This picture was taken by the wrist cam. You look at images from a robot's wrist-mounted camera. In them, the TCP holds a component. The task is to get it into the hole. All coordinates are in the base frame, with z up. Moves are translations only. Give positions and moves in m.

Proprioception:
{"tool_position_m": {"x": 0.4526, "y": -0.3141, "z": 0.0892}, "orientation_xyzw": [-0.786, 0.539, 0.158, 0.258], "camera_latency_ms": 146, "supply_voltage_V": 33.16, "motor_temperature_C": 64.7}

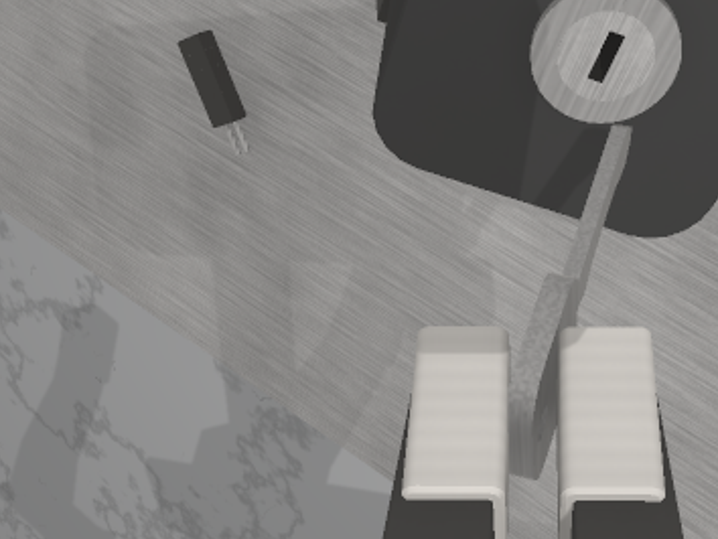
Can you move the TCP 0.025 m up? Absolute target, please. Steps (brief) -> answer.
Now at {"x": 0.4526, "y": -0.3141, "z": 0.0892}
Move by {"x": 0.0000, "y": 0.0000, "z": 0.0250}
x: 0.4526 + 0.0000 = 0.4526
y: -0.3141 + 0.0000 = -0.3141
z: 0.0892 + 0.0250 = 0.1142
Final answer: {"x": 0.4526, "y": -0.3141, "z": 0.1142}
